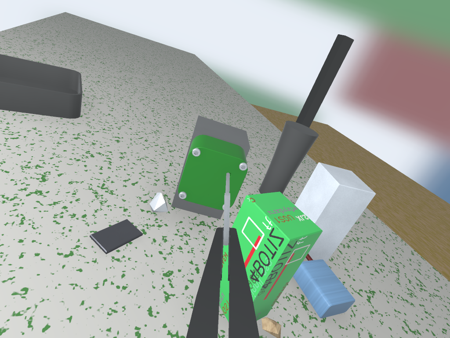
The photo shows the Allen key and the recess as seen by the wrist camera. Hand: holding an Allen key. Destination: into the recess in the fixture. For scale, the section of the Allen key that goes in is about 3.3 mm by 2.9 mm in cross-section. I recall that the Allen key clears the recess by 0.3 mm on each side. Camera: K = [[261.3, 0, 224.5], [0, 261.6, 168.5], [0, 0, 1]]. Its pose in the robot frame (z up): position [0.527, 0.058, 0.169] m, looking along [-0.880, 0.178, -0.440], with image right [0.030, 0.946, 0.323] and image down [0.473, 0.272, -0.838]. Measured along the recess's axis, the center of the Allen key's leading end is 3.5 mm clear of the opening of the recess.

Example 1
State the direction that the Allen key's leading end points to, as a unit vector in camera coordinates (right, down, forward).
[0.02, -0.41, 0.91]
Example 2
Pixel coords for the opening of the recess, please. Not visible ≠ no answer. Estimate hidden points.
(229, 174)
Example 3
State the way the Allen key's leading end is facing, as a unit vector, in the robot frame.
[-1.00, 0.07, -0.05]
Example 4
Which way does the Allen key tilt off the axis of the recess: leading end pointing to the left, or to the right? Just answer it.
Right
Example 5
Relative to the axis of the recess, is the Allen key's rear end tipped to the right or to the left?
Left
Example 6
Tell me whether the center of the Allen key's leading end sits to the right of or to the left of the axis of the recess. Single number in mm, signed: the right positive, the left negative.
-1.2
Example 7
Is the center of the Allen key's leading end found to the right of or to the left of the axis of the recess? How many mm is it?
Left, 1.2 mm
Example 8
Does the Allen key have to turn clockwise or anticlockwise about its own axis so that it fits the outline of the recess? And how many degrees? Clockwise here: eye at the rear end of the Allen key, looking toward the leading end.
Unclear from this view: probably between 27° clockwise and 40° anticlockwise. I'd look again from closer, or from another side.
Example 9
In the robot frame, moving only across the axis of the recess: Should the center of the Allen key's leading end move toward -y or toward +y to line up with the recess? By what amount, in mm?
+y, 2.1 mm
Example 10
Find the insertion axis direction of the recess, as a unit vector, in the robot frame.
[-1.00, 0.02, 0.00]
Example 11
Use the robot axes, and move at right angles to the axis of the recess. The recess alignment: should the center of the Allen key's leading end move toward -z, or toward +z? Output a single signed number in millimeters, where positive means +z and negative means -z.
-1.9
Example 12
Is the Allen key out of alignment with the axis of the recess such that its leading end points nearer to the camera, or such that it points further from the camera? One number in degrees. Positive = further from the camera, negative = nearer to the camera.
3
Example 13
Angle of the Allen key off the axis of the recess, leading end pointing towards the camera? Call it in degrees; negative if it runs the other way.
-3
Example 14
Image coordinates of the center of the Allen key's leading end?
(228, 174)
